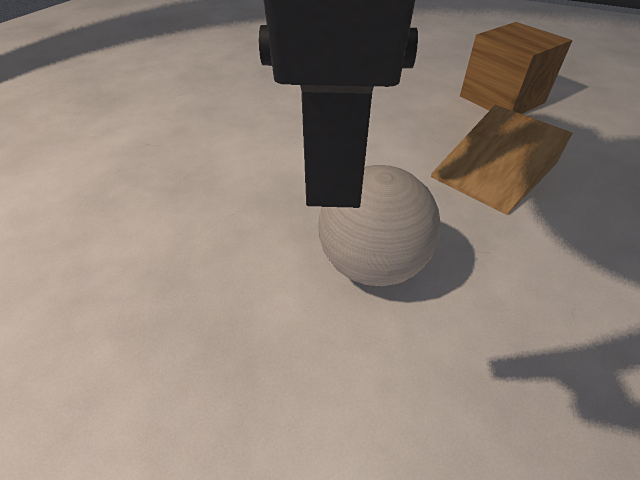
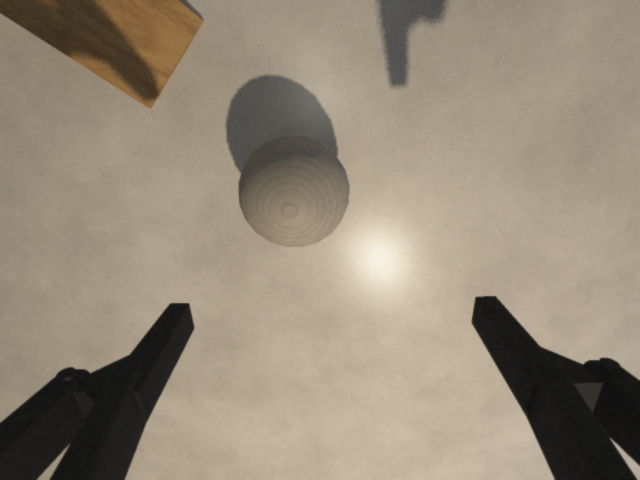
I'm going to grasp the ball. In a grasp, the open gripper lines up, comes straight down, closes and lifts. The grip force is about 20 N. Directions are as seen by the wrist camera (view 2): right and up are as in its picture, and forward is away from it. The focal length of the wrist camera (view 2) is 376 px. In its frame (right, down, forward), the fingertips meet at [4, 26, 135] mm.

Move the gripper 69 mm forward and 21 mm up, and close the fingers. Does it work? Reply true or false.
false
